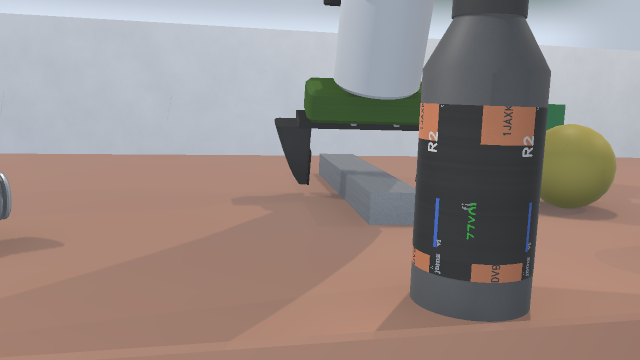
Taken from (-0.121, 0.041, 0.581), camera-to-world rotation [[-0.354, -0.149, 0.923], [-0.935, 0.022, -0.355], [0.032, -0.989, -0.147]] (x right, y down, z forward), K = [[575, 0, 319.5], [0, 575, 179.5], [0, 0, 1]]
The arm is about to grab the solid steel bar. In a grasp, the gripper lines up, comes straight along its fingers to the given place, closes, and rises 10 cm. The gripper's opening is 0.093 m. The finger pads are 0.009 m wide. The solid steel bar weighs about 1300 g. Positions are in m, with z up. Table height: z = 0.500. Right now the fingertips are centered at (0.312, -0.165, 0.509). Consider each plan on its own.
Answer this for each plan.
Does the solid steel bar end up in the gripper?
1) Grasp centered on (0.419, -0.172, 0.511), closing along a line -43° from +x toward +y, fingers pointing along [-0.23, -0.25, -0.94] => No
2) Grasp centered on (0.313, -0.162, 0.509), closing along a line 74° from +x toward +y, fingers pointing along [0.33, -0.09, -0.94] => Yes
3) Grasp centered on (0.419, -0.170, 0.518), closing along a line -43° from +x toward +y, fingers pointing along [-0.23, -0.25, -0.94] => No
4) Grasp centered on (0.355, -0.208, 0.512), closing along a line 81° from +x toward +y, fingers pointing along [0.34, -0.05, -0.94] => No
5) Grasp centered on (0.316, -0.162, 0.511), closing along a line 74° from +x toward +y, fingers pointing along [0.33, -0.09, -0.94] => Yes
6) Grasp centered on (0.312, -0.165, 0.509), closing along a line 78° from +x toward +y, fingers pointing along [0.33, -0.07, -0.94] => Yes
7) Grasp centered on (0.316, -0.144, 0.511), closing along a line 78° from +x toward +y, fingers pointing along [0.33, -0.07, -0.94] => Yes
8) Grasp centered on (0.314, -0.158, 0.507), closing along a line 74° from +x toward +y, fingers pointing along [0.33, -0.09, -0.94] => Yes
